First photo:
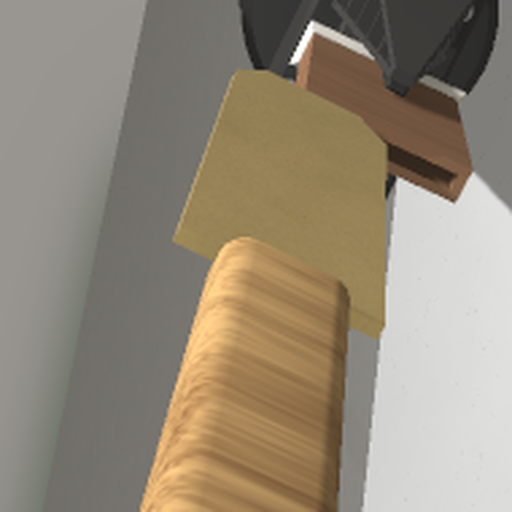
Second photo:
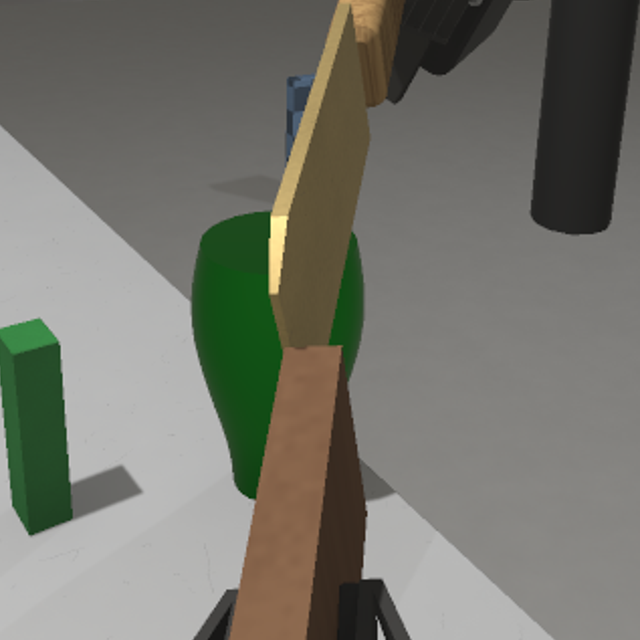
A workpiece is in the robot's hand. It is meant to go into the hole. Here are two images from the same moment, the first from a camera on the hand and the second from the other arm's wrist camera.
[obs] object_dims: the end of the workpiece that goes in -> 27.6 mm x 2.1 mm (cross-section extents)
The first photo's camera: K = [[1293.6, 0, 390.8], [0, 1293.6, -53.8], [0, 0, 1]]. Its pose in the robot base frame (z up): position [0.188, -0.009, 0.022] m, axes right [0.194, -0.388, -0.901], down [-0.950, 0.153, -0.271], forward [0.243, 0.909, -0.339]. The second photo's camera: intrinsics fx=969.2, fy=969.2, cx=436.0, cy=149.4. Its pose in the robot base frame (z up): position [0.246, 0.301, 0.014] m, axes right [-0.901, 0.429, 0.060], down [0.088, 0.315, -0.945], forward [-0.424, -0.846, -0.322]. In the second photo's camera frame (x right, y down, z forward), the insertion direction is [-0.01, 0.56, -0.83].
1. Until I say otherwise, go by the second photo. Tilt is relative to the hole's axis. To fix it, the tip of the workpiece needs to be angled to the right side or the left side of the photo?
It needs to be angled to the right side.
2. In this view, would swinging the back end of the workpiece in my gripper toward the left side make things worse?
No
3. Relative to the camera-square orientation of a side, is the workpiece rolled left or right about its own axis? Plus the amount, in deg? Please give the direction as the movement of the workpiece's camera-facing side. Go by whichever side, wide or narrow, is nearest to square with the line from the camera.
Left, 20°
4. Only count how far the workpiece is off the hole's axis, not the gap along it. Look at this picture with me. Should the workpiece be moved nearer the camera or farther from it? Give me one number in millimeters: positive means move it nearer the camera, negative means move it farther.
-13.7 mm
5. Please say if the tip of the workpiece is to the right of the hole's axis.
No
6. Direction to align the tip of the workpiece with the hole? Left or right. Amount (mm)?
Right, 6.9 mm
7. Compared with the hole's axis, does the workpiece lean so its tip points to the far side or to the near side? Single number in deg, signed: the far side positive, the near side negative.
0
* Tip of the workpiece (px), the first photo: (311, 95)
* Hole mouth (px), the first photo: (381, 148)
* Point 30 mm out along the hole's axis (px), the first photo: (383, 215)
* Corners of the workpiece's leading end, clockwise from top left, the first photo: (267, 70), (358, 115), (355, 121), (264, 75)
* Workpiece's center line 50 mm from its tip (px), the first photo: (290, 222)
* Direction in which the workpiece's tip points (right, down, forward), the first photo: [0.00, -0.23, 0.97]
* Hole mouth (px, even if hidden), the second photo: (328, 436)
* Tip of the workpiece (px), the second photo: (286, 347)
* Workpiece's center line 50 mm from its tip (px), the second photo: (342, 124)
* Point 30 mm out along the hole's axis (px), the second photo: (348, 279)
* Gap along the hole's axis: 1.3 mm
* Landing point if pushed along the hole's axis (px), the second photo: (284, 354)
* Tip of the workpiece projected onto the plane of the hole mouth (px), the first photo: (312, 93)
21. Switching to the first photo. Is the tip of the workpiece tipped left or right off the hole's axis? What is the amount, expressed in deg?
Right, 1°
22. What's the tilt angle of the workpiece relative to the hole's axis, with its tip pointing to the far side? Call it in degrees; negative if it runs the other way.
-3
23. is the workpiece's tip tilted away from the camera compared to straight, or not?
no
